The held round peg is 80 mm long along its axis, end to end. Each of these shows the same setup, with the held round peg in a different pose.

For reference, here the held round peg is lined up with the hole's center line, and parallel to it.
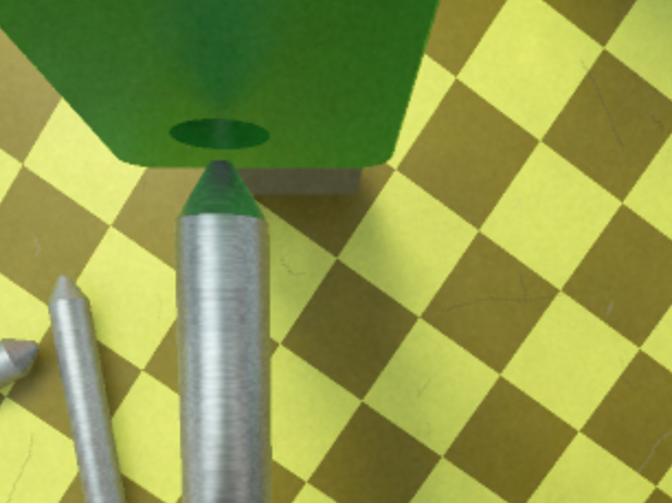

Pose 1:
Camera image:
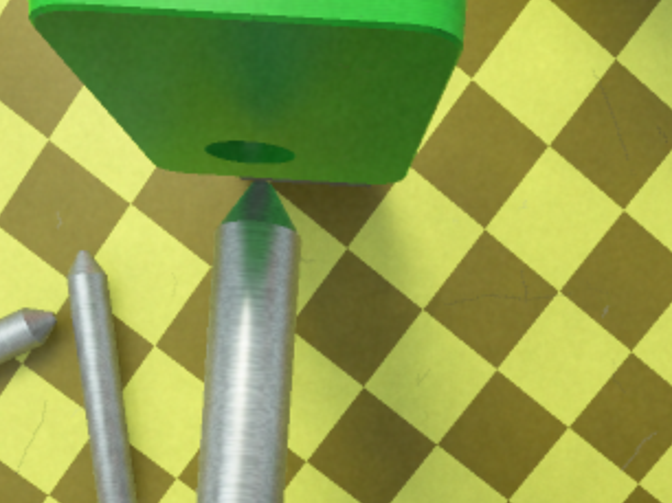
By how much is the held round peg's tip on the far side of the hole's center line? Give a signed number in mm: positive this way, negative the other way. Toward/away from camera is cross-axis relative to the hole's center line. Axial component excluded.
-0.3
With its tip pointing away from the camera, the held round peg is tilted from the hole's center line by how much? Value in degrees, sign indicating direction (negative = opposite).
11
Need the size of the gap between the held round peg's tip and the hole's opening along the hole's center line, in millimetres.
4.2

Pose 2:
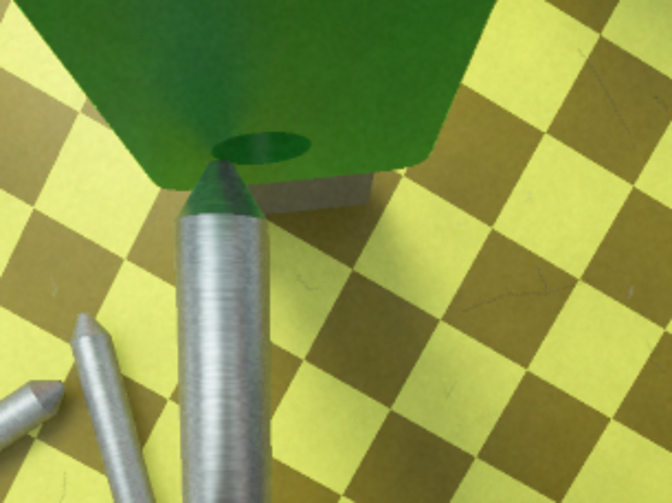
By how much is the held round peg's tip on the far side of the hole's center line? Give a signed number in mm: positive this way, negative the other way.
1.4
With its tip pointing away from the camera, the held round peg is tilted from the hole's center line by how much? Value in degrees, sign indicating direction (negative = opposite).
-2
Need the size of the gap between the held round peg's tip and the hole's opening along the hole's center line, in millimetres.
0.9

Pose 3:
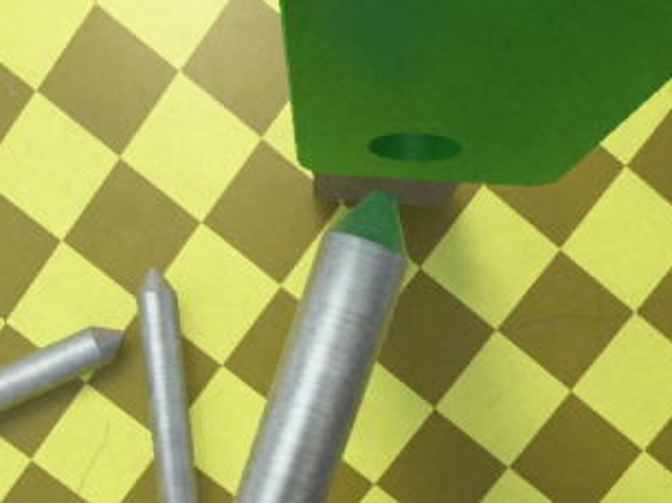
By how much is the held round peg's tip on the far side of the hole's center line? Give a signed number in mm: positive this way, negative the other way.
-3.8
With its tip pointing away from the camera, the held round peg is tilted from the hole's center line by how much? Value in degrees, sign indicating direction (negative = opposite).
3
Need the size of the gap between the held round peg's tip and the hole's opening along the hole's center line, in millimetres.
6.9

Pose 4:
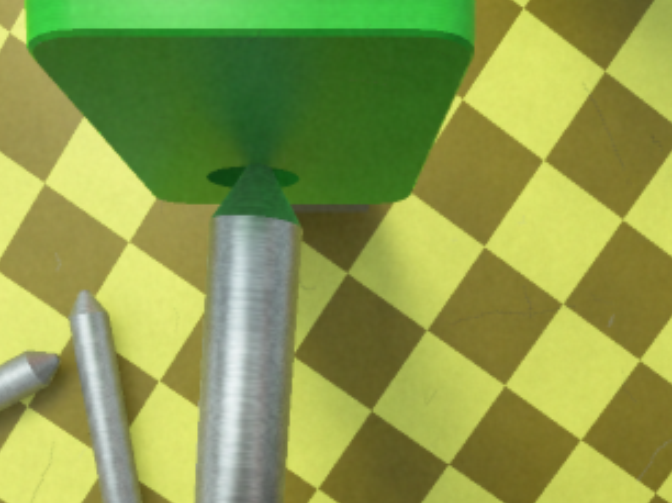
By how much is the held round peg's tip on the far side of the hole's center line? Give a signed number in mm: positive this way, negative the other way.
-7.0
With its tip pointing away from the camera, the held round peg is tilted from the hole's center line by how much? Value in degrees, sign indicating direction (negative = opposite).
1
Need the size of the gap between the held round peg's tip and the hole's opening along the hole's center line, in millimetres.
0.3

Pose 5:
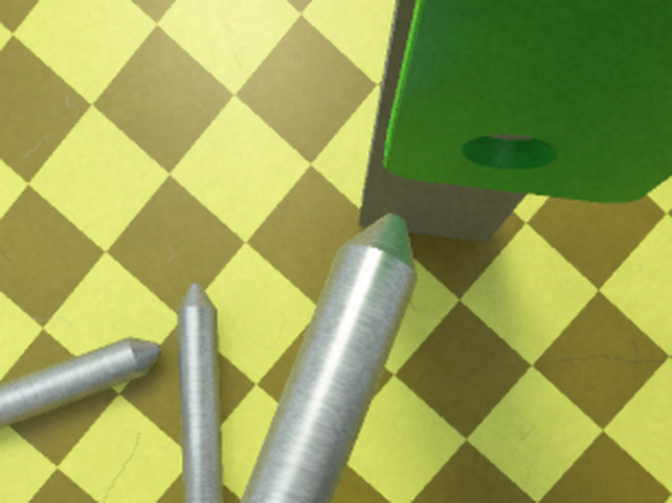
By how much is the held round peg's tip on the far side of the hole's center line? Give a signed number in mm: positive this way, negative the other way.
5.2
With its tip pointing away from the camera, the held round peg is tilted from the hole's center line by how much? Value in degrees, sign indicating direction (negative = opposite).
9
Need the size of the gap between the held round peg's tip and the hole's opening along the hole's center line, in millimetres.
8.4

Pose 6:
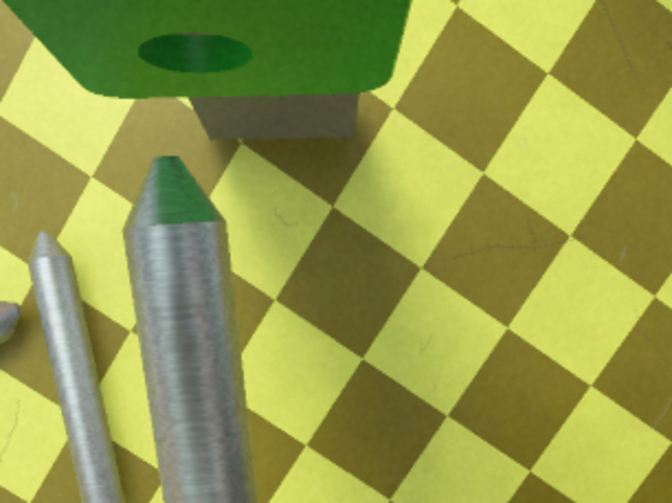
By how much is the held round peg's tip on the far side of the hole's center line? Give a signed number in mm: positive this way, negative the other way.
0.9
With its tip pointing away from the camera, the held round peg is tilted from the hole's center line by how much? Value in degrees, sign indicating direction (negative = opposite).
-7
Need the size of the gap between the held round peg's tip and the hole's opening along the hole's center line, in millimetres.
10.5
